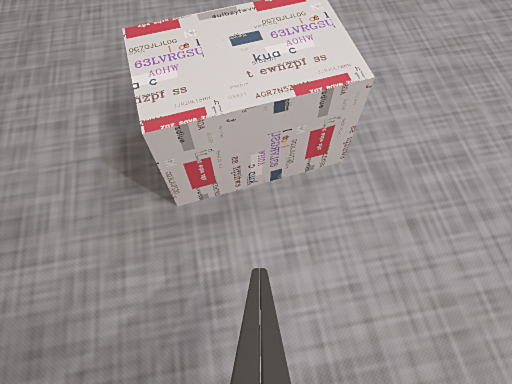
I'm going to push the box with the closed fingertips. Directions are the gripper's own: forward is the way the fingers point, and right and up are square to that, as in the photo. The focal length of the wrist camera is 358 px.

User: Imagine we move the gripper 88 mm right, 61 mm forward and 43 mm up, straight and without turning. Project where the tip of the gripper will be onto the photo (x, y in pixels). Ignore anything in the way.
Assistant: (457, 105)

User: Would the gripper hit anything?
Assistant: No

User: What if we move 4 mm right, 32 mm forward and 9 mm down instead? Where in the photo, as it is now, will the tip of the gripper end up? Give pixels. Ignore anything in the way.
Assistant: (267, 241)
